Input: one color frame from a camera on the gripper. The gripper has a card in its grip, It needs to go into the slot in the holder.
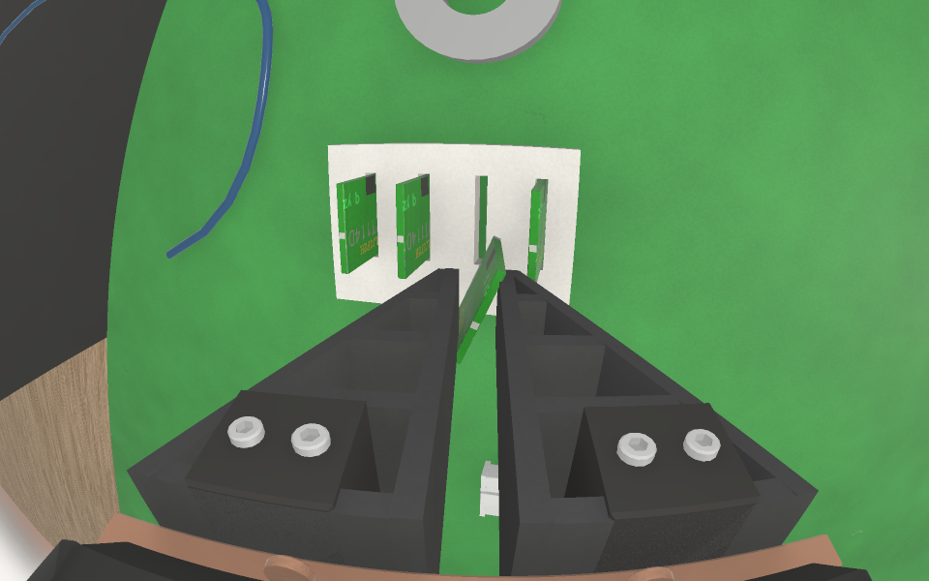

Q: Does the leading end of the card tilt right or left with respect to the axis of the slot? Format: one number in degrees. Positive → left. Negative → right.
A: +11.1
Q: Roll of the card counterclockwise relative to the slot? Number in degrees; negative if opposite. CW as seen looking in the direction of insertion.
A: -23.4
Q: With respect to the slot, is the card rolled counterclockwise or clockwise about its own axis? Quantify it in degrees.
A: Clockwise, 23.4 degrees
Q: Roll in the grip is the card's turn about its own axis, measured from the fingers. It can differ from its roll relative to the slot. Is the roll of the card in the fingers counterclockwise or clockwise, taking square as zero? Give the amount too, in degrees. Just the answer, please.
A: Clockwise, 23.4 degrees
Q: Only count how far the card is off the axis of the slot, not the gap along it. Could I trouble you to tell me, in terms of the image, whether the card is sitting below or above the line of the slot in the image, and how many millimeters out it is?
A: Below, 15.0 mm
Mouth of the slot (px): x=480, y=221
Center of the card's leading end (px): x=478, y=274
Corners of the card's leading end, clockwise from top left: x=493, y=235, x=500, y=238, x=464, y=311, x=458, y=308
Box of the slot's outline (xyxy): [473, 175, 487, 265]
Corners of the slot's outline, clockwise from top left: x=475, y=175, x=487, y=175, x=485, y=265, x=473, y=264
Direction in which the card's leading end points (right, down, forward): [0.04, -0.34, 0.94]
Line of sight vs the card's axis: 17.9 degrees
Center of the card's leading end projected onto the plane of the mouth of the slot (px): x=479, y=272
